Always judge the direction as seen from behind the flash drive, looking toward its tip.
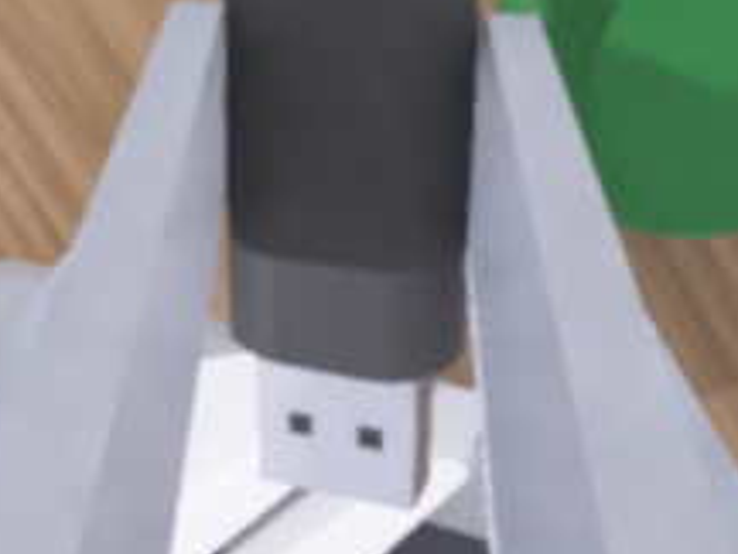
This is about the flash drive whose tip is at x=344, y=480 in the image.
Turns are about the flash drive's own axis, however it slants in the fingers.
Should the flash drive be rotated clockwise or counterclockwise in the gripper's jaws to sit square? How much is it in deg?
18° counterclockwise
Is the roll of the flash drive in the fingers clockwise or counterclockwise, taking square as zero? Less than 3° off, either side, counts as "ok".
Clockwise
